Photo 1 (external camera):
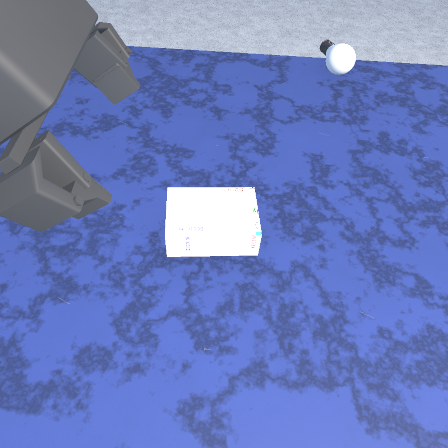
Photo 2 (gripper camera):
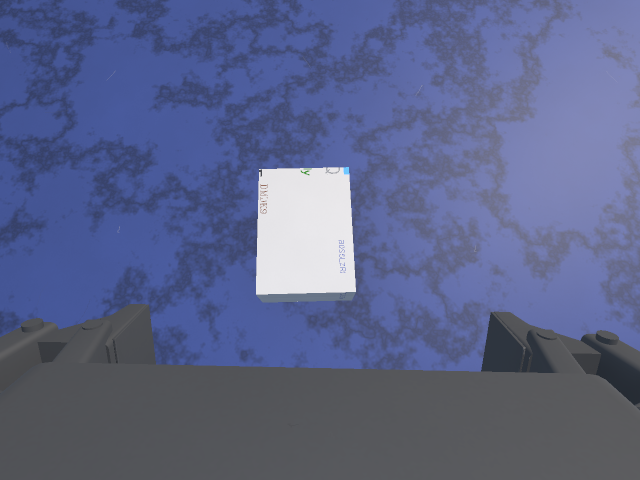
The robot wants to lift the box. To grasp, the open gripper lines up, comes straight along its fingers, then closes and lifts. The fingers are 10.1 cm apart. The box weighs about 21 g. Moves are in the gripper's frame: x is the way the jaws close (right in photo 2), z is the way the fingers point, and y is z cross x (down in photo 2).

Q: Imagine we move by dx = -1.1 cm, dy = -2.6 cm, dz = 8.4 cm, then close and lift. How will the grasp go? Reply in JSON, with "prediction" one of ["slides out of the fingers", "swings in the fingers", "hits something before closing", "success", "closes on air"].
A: {"prediction": "closes on air"}

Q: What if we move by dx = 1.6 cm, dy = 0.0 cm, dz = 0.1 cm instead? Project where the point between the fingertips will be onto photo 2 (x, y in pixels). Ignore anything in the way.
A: (371, 340)

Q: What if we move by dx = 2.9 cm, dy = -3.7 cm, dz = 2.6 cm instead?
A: (406, 206)

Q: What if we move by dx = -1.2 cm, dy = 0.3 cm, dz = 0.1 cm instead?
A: (281, 348)

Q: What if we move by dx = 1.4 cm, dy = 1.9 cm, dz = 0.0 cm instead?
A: (360, 394)
